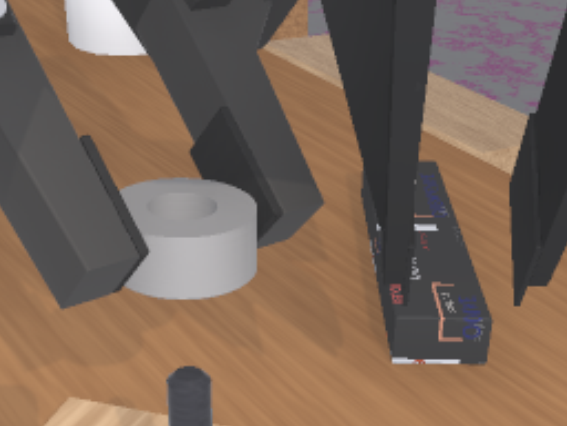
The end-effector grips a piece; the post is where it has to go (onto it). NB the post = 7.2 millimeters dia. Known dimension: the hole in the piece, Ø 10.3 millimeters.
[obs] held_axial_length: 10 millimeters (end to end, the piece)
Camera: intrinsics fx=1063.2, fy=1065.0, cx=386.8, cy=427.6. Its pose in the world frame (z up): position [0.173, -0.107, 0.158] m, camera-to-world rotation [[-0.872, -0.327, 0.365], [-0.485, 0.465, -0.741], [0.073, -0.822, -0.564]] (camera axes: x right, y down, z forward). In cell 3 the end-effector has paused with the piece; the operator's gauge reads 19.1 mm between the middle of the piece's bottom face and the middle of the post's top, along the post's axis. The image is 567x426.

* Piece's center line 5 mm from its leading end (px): (183, 236)
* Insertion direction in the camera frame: [-0.07, 0.82, 0.56]
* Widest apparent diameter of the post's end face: 29 px
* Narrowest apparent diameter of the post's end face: 15 px
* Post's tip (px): (188, 373)
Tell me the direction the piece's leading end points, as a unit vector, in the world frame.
[0.00, 0.00, -1.00]
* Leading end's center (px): (184, 266)
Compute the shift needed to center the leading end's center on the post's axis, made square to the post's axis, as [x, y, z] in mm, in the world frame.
[0.0, 0.0, 0.0]
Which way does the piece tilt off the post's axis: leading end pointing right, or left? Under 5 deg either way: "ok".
ok
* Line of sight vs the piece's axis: 63.8 deg
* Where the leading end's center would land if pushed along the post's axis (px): (188, 373)
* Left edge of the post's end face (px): (174, 373)
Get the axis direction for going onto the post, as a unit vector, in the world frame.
[0.00, 0.00, -1.00]
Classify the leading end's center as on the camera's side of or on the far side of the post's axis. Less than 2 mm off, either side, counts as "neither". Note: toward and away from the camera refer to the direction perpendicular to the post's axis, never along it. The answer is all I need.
neither
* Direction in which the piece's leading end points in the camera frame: [-0.07, 0.82, 0.56]
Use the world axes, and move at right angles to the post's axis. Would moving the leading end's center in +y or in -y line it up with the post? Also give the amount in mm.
0.0 mm
